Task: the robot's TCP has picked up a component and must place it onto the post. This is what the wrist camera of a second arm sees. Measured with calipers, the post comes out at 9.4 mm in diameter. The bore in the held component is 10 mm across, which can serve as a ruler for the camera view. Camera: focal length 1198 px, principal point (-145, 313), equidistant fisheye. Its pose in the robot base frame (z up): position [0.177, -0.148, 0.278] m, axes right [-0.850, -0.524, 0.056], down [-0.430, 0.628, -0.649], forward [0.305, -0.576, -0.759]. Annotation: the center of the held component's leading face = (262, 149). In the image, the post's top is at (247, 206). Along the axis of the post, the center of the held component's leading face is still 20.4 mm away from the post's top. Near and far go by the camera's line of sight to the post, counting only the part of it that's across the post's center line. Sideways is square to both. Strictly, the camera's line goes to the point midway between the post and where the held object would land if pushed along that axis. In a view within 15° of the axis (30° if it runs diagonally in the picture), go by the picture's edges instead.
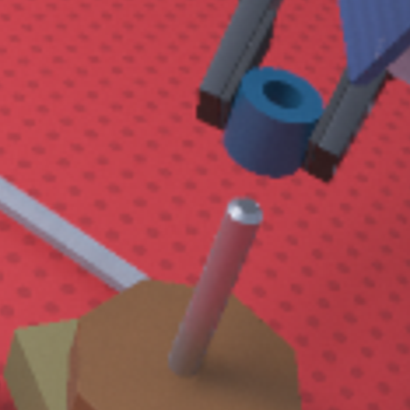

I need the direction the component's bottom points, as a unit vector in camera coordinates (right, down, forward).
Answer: [-0.06, 0.65, 0.76]

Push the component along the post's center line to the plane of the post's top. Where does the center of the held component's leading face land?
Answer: (238, 211)

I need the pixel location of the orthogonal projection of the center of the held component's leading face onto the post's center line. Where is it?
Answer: (271, 144)

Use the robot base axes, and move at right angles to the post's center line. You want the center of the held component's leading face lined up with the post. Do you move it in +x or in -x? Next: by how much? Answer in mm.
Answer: 1.3 mm -x

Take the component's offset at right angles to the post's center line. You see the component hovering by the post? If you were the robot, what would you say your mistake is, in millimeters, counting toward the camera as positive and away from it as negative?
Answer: +3.3 mm

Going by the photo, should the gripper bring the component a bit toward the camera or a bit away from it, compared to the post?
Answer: A bit away from the camera, 3.3 mm.

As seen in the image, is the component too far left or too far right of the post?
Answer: Too far left

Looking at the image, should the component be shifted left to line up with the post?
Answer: No

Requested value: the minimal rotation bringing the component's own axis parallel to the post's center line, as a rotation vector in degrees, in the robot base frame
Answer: [0, 0, 0]

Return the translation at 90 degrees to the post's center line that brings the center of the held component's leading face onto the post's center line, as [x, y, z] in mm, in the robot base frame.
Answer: [-1.3, -3.4, 0.0]

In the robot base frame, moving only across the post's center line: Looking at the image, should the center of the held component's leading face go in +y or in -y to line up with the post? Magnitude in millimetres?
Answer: 3.4 mm -y

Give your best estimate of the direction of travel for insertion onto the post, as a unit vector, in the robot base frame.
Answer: [0.00, 0.00, -1.00]
